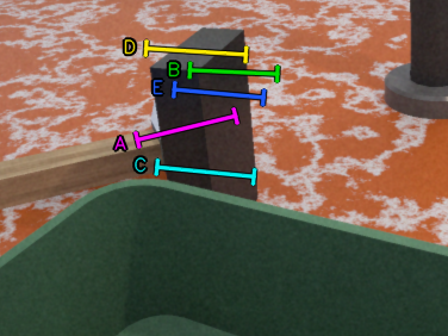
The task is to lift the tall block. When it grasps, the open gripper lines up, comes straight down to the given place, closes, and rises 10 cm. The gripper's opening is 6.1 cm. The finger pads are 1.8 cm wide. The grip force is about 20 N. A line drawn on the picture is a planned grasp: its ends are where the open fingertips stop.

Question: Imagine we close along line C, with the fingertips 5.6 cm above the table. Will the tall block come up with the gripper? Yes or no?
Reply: Yes
